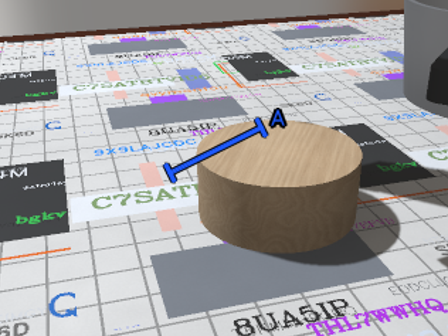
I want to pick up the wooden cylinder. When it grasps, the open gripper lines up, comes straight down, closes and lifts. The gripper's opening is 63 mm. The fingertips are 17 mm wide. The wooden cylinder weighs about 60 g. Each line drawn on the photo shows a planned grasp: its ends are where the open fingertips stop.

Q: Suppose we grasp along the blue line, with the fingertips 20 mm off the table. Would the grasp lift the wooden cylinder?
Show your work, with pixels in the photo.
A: Open fingertips: (170, 172) and (261, 127)
Way in: clear.
The fingers overlap it by 8 mm from their tips.
They meet a corner or a slope.
That's too steep for friction to hold.
Answer: No.
